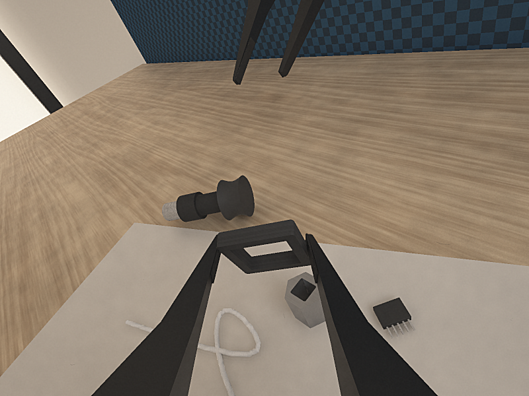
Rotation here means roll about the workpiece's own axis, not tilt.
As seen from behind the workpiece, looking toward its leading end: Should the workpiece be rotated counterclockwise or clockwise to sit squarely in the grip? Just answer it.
clockwise
